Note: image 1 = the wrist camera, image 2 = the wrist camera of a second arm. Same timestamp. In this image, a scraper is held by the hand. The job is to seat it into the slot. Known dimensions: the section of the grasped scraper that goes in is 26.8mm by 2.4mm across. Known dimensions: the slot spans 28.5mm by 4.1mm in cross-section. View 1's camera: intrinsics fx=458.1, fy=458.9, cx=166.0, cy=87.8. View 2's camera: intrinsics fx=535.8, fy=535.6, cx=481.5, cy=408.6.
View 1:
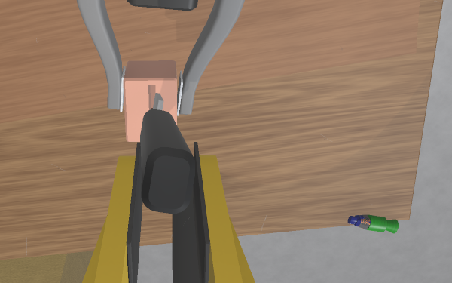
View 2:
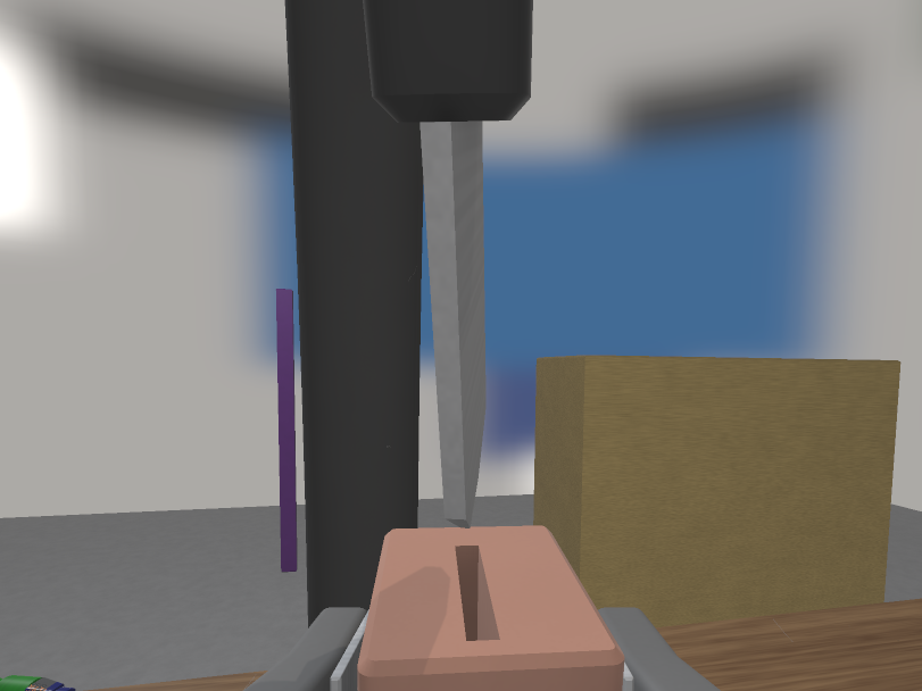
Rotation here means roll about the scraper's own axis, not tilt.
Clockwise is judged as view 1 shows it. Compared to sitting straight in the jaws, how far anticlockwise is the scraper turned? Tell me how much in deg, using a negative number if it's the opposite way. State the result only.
-10
